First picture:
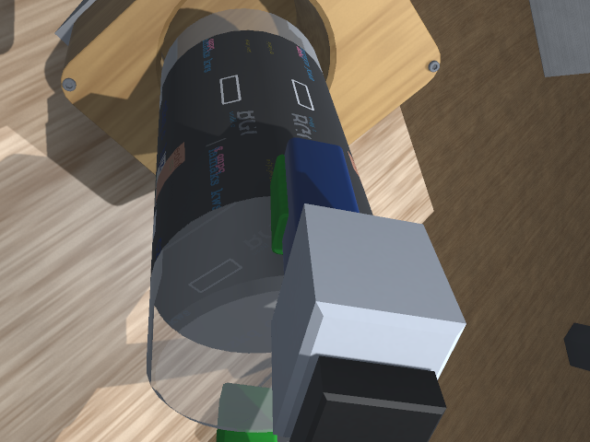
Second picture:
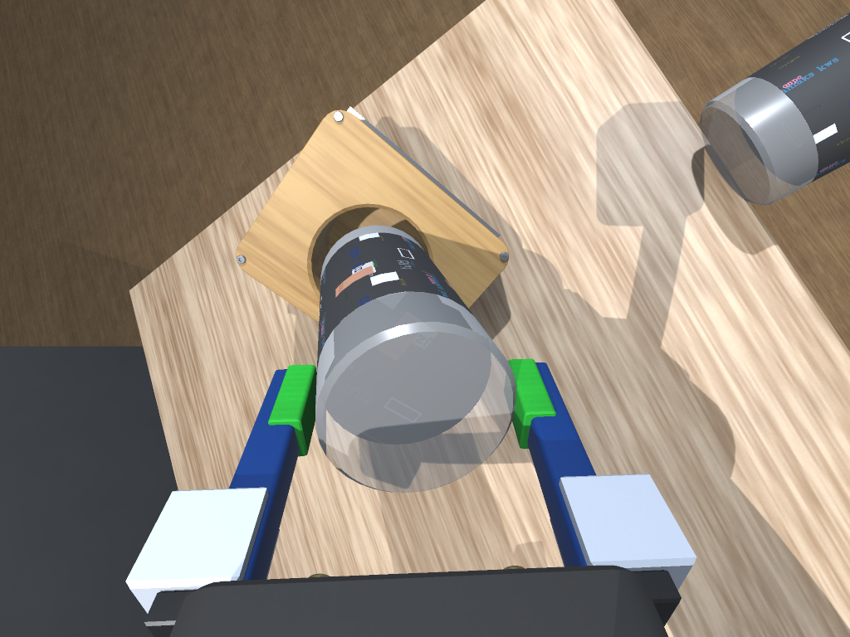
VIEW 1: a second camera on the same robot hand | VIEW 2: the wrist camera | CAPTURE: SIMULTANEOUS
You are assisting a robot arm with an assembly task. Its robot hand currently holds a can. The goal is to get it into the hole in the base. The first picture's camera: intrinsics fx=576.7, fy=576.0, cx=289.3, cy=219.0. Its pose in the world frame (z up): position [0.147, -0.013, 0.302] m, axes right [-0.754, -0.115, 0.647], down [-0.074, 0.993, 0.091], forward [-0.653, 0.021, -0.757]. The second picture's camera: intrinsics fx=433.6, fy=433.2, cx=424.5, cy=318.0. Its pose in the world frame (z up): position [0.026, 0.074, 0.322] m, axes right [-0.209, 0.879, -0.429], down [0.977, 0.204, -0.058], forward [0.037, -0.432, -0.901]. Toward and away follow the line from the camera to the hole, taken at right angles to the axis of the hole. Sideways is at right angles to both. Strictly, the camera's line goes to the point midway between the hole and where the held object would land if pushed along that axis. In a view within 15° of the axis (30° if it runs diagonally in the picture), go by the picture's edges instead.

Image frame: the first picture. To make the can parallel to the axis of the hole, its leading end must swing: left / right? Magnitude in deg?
left, 8°

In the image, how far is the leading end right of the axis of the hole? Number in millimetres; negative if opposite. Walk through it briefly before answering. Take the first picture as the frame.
Leading end at (241, 83), hole at (249, 67)
Gap along the axis ≈ 9.1 mm
Pushed straight in, it lands at (238, 75)
Its miss has a component of 13.5 px left
Scale that way ≈ 2.51 px/mm
Offset = 13.5 / 2.51 = 5.4 mm
Answer: -5.4
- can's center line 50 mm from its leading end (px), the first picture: (253, 162)
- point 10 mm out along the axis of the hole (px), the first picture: (253, 76)
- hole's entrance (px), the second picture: (371, 268)
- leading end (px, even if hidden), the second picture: (377, 279)
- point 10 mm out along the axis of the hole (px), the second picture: (369, 273)
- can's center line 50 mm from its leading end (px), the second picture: (388, 314)
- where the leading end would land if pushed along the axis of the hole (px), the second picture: (378, 274)
